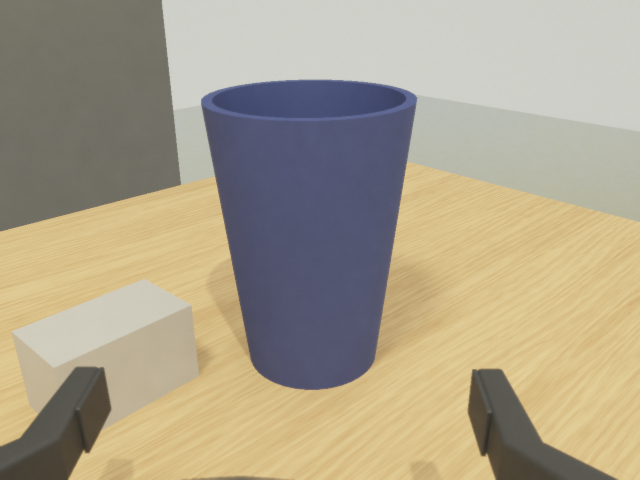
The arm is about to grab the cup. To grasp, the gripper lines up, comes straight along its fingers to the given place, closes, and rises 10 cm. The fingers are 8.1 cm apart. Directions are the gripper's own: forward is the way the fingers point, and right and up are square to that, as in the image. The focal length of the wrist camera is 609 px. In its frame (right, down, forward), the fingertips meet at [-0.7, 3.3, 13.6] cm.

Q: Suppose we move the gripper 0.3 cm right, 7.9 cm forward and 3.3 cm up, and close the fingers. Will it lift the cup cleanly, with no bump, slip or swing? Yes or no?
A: Yes

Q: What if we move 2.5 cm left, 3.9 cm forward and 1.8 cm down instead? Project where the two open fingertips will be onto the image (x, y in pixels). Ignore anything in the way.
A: [78, 354] and [352, 356]

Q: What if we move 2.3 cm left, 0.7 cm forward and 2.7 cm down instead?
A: [45, 456] and [362, 459]
